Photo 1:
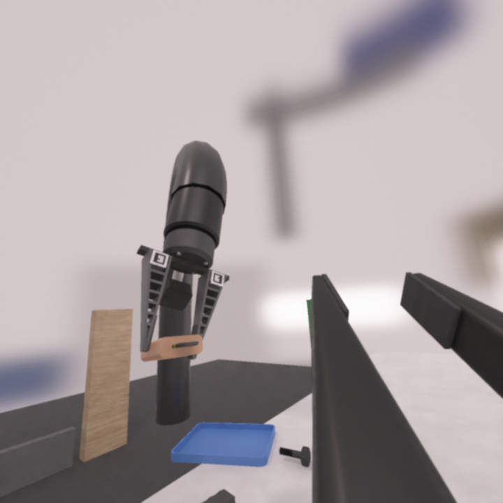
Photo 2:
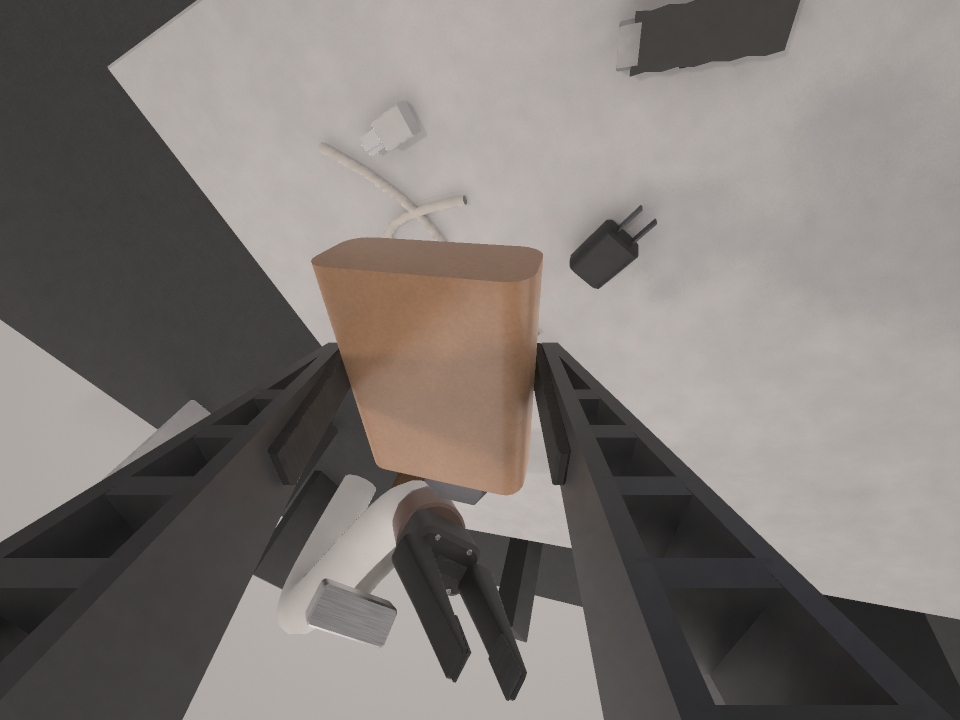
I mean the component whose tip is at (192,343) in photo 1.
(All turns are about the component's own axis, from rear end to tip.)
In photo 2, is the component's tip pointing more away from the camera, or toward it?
Away
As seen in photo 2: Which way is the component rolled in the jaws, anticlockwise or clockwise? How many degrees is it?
Clockwise, 15 deg
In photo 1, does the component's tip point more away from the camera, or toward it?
Toward
